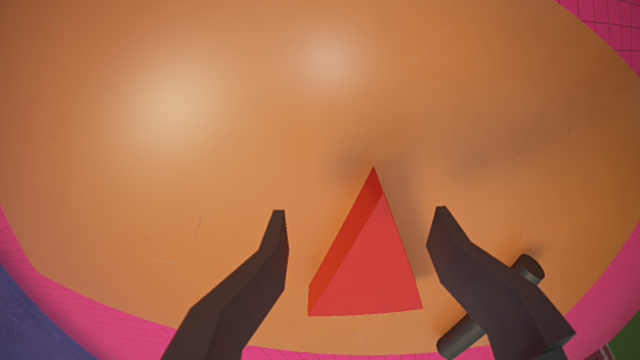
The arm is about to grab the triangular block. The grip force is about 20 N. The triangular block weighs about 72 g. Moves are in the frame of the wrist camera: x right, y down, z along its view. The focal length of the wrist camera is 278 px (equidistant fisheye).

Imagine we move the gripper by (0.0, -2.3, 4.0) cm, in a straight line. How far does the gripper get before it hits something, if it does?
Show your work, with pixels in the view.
Path of the gripper's tip: (361, 230) to (350, 172)
Height above the table: 3.6 cm to -1.1 cm
After 3.6 cm, a finger hits the table at (411, 163).
Answer: About 3.6 cm
